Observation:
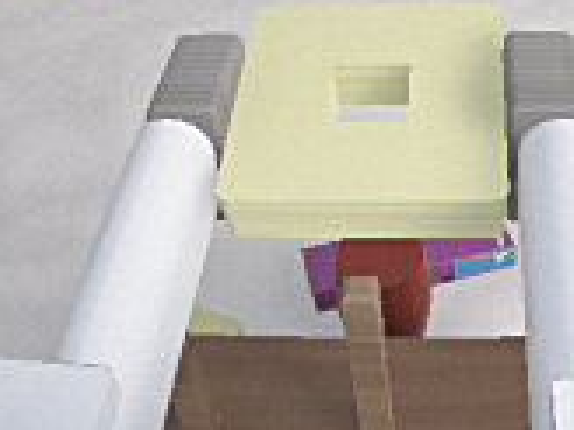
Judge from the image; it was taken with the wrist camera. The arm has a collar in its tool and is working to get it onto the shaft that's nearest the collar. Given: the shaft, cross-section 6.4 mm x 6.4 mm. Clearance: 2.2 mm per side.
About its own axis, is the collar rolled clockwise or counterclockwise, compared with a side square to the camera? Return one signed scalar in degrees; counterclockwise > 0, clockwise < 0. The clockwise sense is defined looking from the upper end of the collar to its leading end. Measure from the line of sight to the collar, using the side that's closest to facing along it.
-9
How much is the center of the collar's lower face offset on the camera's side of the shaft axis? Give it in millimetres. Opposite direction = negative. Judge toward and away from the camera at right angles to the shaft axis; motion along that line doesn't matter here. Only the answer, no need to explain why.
10.9
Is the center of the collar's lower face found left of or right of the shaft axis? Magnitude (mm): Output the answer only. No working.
right, 4.6 mm
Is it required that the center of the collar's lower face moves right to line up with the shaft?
no
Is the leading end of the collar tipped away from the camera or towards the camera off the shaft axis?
away
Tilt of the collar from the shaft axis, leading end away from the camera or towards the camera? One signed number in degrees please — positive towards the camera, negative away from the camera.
-9
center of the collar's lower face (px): (373, 132)
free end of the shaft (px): (358, 283)
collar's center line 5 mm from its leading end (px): (370, 107)
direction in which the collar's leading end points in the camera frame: [0.00, 0.66, 0.75]
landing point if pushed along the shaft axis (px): (390, 327)
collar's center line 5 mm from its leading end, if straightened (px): (371, 103)
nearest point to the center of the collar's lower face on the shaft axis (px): (336, 89)
